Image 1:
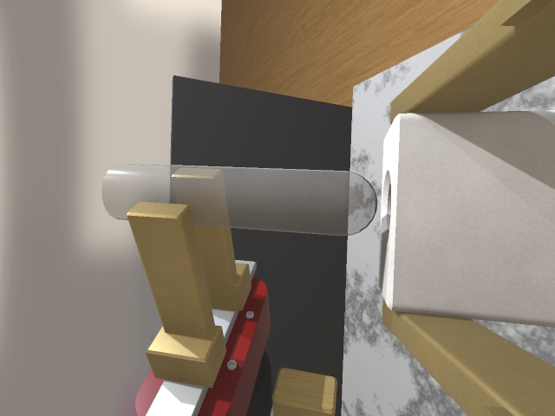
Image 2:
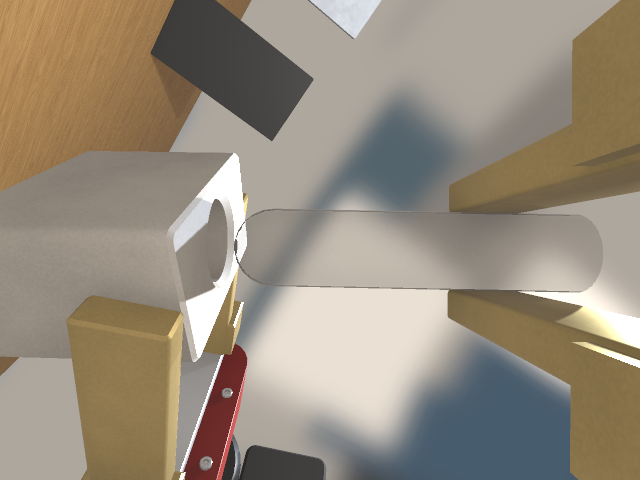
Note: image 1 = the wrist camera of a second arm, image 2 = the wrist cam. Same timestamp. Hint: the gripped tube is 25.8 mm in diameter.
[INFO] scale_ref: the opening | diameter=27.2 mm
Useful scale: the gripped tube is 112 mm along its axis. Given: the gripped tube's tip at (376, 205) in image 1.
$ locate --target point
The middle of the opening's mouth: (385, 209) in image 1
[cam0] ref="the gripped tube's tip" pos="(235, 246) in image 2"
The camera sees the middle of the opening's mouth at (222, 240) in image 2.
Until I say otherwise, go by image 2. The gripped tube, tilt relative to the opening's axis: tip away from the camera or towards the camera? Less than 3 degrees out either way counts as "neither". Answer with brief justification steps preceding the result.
If it were straight, the gripped tube would be seen about 76° from end-on
It's seen about 77° from end-on
Its tail end leans 77 - 76 = 1° away from the camera, so its tip points towards the camera
Answer: neither
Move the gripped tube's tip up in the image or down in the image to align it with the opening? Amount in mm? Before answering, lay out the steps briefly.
Tip at (235, 246), opening at (222, 240)
Gap along the axis ≈ 3.8 mm
Pushed straight in, it lands at (224, 246)
Its miss has a component of 5.7 px down in the image
Scale that way ≈ 3.03 px/mm
Offset = 5.7 / 3.03 = 1.9 mm
Answer: Up, 1.9 mm
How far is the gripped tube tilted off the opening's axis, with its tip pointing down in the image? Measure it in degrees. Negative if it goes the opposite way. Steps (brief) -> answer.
Tip at (235, 246)
50 mm back along its center line: (385, 249)
If it were straight, that would be at (386, 249)
The difference has a component of 0.0 px down in the image
At about 3.02 px/mm, that's 0.0 / 3.02 = 0.0 mm
Its tail end leans asin(0.0 / 50) = 0° that way
Answer: 0
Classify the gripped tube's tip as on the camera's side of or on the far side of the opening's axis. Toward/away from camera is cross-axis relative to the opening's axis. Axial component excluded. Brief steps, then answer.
Image 2: tip at (235, 246), opening at (222, 240)
Image 1: tip at (376, 205), opening at (385, 209)
Let g be the gap along the axis, d the offset away from image 2's camera, and s the offset downward in image 2
s ≈ 1.9 mm
In image 2 it looks 4.4 mm out along the axis: 0.96 g + 0.28 d = 4.4
In image 1 it looks -1.5 mm across the axis (down is positive): -0.87 d + 0.49 s = -1.5
Solving: g = 3.8 mm, d = 2.8 mm
Answer: Far side
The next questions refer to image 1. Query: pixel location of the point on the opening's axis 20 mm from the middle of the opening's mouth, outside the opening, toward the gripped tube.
(334, 207)
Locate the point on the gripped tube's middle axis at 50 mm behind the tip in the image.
(252, 198)
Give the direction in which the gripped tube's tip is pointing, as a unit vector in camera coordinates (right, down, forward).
[0.98, 0.06, -0.20]
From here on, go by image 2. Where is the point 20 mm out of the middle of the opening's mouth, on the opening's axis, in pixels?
(283, 241)
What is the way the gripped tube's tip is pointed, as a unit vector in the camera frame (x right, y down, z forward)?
[-1.00, -0.02, 0.01]
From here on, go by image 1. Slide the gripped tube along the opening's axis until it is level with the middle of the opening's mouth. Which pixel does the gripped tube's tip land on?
(386, 205)
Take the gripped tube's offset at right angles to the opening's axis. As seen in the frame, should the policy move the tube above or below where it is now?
Below
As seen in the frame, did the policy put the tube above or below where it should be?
Above
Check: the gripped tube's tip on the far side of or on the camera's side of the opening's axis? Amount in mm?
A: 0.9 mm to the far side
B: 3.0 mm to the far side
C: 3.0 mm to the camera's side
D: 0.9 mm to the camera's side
C
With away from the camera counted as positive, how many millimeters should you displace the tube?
3.0 mm
